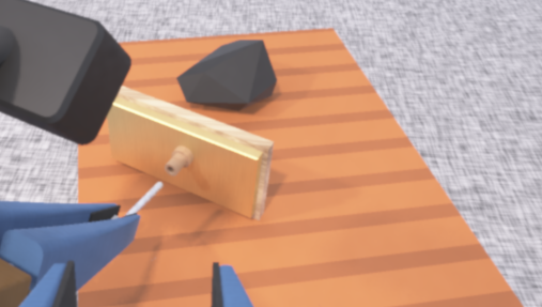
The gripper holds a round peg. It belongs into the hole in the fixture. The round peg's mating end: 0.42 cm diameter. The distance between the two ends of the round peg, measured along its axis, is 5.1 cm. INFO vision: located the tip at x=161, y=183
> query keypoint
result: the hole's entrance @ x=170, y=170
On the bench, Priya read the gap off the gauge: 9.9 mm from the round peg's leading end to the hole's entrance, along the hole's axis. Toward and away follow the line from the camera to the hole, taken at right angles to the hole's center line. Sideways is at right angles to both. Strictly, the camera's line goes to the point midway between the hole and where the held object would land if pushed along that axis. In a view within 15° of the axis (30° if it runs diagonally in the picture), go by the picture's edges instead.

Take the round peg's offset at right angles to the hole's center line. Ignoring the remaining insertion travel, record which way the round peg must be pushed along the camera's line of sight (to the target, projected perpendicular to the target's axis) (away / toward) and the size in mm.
Toward, 2.2 mm
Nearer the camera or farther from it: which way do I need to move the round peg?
Nearer the camera.
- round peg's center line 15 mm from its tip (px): x=145, y=199
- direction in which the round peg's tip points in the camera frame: [0.58, -0.58, 0.57]
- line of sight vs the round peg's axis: 61°
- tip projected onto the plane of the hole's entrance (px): x=170, y=173
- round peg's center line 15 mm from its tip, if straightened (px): x=147, y=199
